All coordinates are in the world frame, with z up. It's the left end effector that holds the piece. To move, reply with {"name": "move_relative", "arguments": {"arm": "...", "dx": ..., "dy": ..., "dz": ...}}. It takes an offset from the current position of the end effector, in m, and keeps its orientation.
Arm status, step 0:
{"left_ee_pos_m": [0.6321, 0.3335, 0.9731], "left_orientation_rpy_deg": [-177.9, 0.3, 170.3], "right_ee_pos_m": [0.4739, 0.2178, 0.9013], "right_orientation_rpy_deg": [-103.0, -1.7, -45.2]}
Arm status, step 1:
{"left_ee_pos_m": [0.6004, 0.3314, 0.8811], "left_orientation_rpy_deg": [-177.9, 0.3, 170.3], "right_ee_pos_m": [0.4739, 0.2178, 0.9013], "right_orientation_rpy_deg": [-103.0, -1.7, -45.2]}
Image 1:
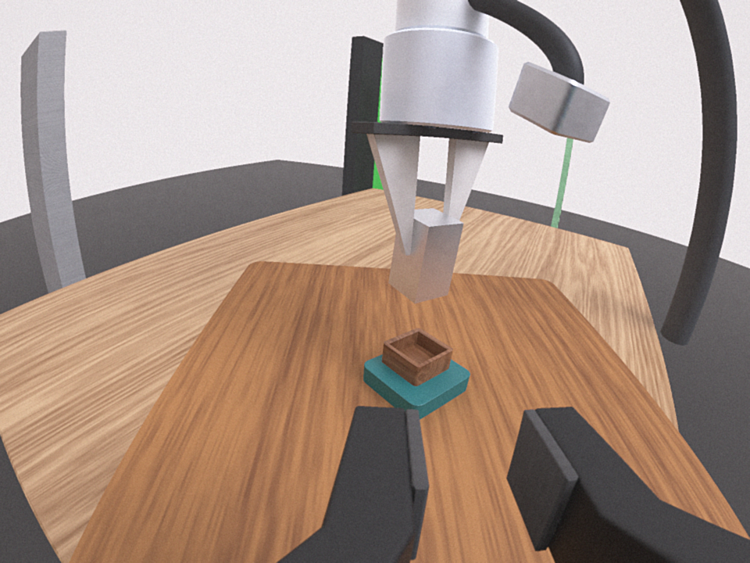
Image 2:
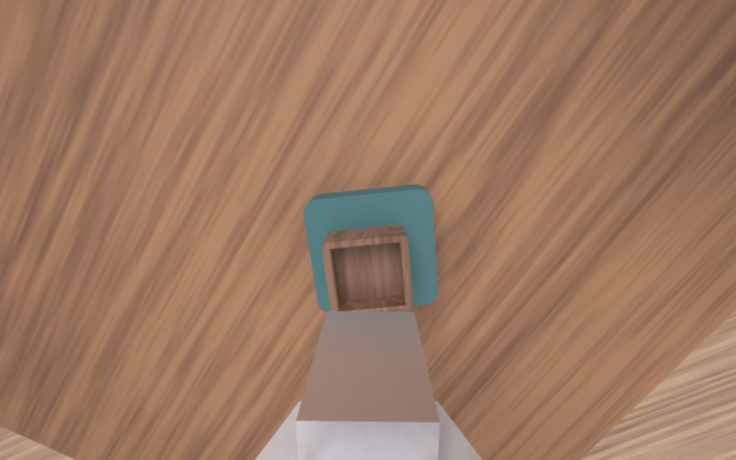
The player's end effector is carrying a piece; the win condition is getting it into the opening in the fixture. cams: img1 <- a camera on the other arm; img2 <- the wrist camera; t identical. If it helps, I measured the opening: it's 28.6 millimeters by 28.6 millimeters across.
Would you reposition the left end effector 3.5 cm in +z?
{"name": "move_relative", "arguments": {"arm": "left", "dx": 0.0000, "dy": 0.0000, "dz": 0.0350}}
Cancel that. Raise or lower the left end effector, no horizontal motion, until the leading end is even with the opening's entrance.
{"name": "move_relative", "arguments": {"arm": "left", "dx": 0.0000, "dy": 0.0000, "dz": -0.0399}}
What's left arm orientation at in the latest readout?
[-177.9, 0.3, 170.3]
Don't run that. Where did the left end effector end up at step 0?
[0.6321, 0.3335, 0.9731]
